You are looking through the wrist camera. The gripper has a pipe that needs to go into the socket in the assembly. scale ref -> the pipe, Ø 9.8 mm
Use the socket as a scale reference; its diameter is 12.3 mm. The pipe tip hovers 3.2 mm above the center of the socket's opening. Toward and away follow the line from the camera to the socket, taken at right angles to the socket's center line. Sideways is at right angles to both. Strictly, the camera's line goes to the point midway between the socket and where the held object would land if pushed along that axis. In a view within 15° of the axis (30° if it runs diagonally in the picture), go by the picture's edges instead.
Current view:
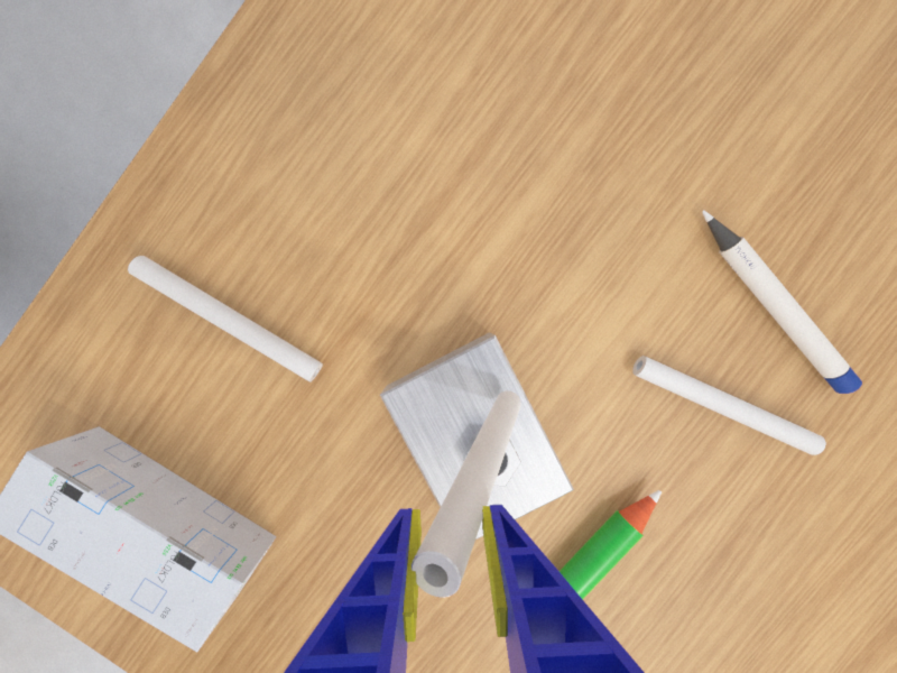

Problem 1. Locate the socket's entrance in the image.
(492, 461)
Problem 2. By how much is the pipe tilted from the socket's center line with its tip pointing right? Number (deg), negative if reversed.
19
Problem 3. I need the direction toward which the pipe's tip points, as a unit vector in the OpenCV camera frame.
[0.28, -0.20, 0.94]
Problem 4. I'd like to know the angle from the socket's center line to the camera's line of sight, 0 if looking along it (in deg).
21
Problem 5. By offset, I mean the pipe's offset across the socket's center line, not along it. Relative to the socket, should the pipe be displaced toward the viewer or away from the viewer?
Away from the viewer
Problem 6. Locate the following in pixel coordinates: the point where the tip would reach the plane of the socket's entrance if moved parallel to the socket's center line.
(507, 401)
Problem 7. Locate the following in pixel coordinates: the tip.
(508, 402)
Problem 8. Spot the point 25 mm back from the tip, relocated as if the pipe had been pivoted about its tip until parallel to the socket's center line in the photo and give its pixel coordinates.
(520, 419)
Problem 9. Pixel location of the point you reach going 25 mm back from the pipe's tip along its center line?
(497, 428)
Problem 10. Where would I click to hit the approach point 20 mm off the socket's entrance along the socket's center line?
(499, 481)
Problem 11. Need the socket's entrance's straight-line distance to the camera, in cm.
17.8 cm
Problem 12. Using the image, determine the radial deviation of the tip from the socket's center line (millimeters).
25
